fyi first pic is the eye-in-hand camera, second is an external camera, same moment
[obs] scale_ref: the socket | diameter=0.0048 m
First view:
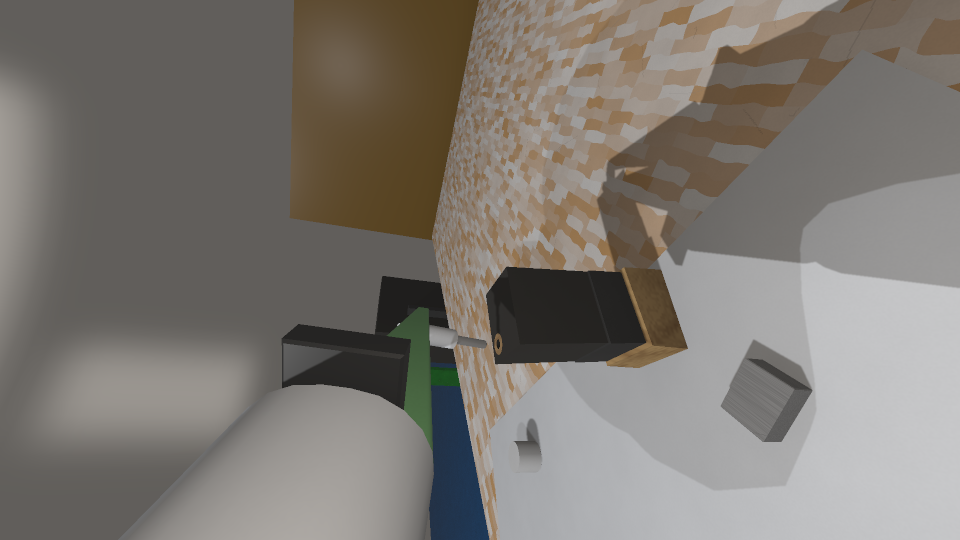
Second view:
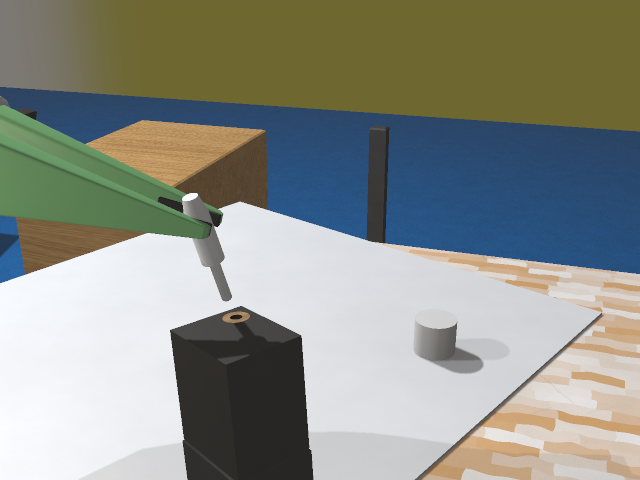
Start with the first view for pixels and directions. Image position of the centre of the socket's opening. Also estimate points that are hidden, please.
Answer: [498, 344]
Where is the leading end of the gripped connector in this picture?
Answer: [485, 344]
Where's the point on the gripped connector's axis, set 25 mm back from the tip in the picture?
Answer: [439, 336]
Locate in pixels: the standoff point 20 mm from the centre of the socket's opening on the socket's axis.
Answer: [459, 344]
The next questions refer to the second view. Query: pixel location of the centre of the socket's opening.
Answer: [236, 317]
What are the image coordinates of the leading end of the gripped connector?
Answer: [227, 299]
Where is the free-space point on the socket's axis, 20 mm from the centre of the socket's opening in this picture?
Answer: [231, 267]
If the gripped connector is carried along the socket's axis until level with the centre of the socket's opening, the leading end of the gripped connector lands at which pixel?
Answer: [229, 318]
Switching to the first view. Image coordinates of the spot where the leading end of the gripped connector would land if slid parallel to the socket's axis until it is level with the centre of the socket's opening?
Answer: [500, 344]
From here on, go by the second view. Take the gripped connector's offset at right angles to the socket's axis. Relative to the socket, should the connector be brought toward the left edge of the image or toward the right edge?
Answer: It should be brought toward the right edge.
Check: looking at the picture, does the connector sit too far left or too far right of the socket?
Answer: Too far left
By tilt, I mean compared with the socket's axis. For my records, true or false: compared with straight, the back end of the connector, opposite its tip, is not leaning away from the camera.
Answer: True
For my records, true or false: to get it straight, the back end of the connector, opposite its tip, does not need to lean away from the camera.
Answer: False
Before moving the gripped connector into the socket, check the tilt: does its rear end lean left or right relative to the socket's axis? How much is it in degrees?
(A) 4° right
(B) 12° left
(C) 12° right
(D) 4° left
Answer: B
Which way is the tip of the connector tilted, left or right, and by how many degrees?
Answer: Right, 12 degrees
